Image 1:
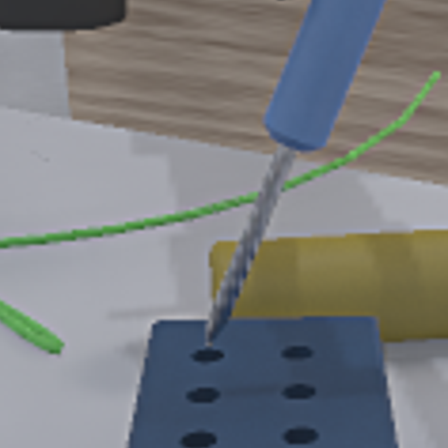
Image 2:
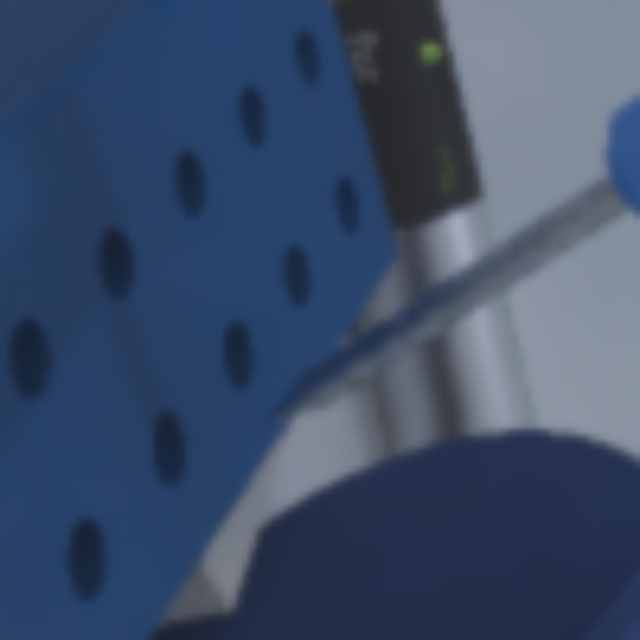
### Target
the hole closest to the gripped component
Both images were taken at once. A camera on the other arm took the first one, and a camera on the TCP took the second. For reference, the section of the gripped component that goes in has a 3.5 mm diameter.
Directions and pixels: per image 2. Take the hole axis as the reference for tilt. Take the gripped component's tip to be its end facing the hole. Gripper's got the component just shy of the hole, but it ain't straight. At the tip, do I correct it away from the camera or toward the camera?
Toward

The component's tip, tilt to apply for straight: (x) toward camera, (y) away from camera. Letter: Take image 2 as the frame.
x

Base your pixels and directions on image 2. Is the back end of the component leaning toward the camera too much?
Yes

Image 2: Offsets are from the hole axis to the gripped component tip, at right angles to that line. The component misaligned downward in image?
No

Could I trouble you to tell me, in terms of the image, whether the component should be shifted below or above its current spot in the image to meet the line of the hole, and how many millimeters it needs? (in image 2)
Below, 1 mm

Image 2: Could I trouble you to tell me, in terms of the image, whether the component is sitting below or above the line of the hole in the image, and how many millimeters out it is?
Above, 1 mm

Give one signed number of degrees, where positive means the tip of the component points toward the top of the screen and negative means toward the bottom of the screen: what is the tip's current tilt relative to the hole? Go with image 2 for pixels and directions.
-19
